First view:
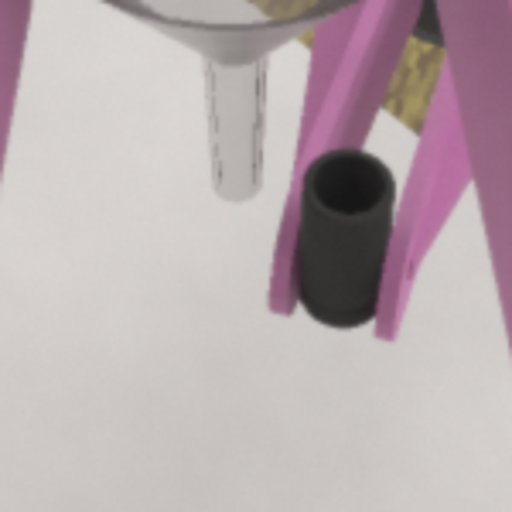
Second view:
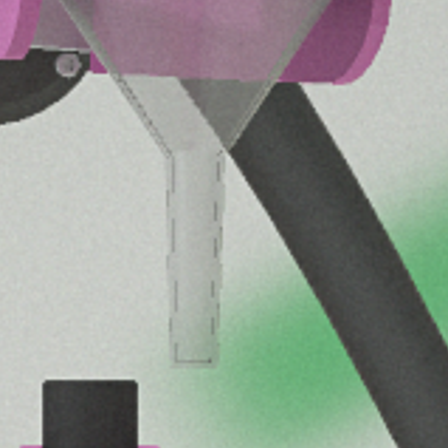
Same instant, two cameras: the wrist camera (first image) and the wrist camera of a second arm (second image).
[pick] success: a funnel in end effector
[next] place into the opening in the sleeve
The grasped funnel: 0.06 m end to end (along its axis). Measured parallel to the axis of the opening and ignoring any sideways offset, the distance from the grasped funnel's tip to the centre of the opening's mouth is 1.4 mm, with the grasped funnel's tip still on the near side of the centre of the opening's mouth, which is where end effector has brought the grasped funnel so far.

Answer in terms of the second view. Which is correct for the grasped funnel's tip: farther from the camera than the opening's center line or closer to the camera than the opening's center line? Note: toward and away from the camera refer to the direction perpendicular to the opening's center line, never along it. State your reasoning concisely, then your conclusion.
The second view: tip at [193, 368], opening at [90, 380]
The first view: tip at [237, 182], opening at [348, 184]
Let g be the gap along the axis, d the offset away from the second view's camera, and s the offset to the right in the second view
s ≈ 12.4 mm
In the second view it looks 1.4 mm out along the axis: 1.0 g - 0.01 d = 1.4
In the first view it looks -0.8 mm out along the axis: 0.59 g - 0.79 d + 0.18 s = -0.8
Solving: g = 1.4 mm, d = 4.9 mm
So: farther
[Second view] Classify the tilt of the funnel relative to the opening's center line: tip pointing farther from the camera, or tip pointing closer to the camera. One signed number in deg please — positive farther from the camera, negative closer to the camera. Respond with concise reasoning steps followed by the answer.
Tip at [193, 368]
30 mm back along its center line: [195, 114]
If it were straight, that would be at [195, 114]
The difference has a component of 0.0 px farther from the camera
At about 1.8 px/mm, that's 0.0 / 1.8 = 0.0 mm
Its back end leans asin(0.0 / 30) = 0° that way
So: 0
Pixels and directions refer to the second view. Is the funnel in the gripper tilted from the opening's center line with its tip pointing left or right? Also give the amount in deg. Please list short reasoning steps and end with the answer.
Tip at [193, 368]
30 mm back along its center line: [195, 114]
If it were straight, that would be at [195, 114]
The difference has a component of 0.0 px right
At about 8.41 px/mm, that's 0.0 / 8.41 = 0.0 mm
Its back end leans asin(0.0 / 30) = 0° that way
So: 0°
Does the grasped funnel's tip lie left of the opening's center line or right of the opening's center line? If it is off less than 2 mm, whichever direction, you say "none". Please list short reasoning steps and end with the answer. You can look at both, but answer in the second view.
Tip at [193, 368], opening at [90, 380]
Gap along the axis ≈ 1.4 mm
Pushed straight in, it lands at [193, 380]
Its miss has a component of 103.6 px right
Scale that way ≈ 8.37 px/mm
Offset = 103.6 / 8.37 = 12.4 mm
So: right
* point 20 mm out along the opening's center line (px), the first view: [356, 75]
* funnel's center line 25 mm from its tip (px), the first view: [234, 41]
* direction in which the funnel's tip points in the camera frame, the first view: [0.01, 0.72, 0.69]
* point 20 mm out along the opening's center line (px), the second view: [90, 206]
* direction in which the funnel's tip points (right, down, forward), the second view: [0.00, 1.00, 0.08]
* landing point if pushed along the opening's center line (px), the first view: [237, 189]
